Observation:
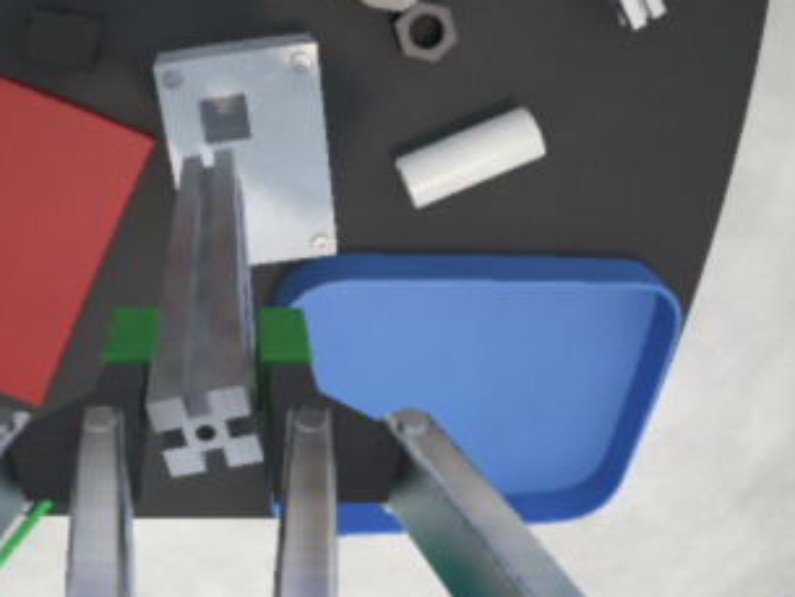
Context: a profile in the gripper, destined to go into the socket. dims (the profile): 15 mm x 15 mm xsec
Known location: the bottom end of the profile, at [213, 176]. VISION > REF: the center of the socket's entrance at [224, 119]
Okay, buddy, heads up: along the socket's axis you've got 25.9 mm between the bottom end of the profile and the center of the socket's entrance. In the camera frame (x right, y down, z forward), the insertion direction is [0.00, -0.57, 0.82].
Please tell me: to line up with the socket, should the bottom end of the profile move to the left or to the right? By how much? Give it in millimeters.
Right, 3.3 mm
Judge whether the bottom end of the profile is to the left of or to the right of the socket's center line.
Left
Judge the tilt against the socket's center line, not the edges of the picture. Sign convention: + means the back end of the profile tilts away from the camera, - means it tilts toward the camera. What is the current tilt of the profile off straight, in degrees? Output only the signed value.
-2
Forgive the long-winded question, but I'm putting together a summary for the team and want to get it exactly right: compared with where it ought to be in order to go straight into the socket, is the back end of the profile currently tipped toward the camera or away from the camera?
Toward
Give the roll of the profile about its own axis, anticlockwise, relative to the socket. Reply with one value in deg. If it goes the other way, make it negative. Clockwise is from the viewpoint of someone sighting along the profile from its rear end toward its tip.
+5
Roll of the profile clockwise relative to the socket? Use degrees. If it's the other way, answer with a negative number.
-5
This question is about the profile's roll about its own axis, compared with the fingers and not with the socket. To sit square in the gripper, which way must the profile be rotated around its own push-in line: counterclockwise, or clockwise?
It must be rotated clockwise, by 13 degrees.
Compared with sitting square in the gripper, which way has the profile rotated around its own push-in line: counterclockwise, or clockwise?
It has rotated counterclockwise, by 13 degrees.
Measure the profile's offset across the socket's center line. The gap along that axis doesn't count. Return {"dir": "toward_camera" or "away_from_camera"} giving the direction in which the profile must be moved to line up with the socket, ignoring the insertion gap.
{"dir": "toward_camera"}
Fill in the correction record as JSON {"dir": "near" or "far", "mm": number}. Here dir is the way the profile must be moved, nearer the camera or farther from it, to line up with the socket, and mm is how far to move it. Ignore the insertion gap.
{"dir": "near", "mm": 10.3}
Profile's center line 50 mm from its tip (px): [211, 243]
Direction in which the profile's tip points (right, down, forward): [0.00, -0.55, 0.84]
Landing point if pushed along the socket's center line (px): [214, 149]
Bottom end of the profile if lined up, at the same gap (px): [225, 143]
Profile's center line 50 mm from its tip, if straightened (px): [211, 248]
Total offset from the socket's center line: 10.9 mm
